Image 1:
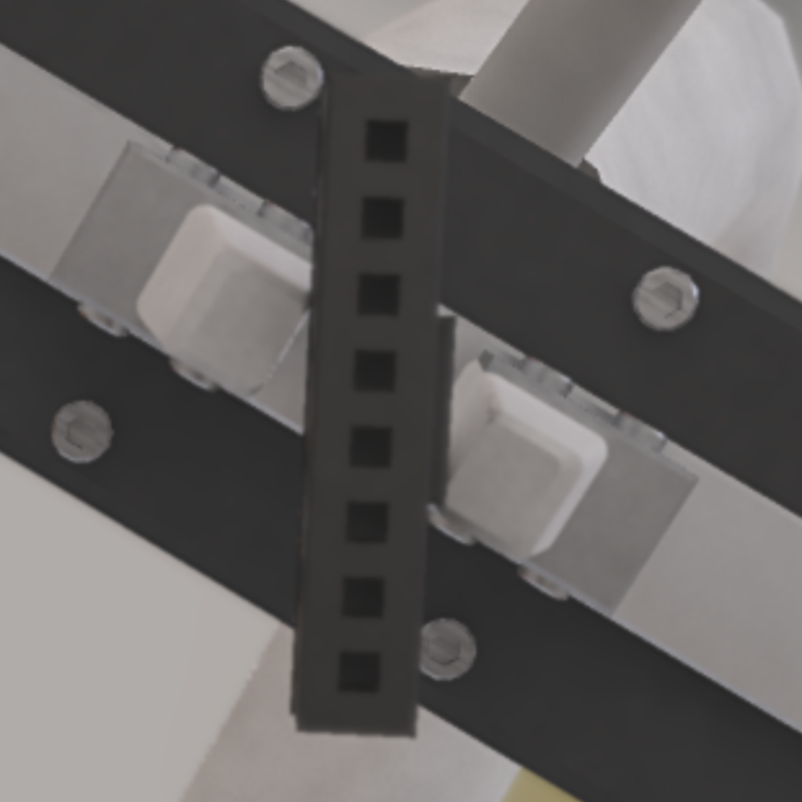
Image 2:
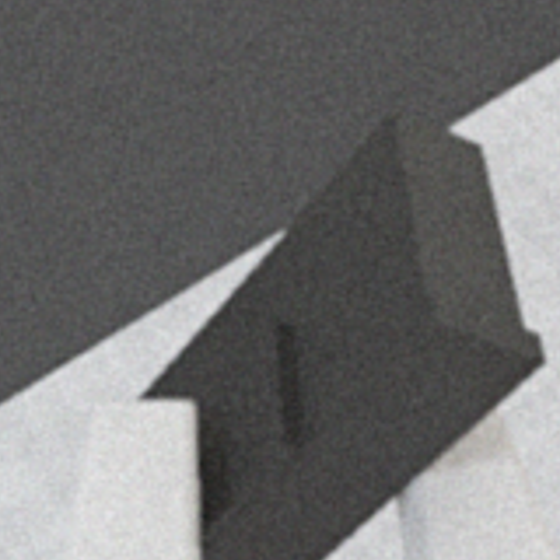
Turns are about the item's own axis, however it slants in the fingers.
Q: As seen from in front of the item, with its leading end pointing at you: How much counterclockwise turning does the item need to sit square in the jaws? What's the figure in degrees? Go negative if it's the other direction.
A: -29

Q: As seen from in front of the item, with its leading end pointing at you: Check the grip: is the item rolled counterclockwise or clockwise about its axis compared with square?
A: counterclockwise

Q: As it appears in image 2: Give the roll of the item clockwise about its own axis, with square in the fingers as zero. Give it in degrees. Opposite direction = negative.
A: 29

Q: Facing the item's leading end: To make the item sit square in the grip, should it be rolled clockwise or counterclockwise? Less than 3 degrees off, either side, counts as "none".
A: clockwise
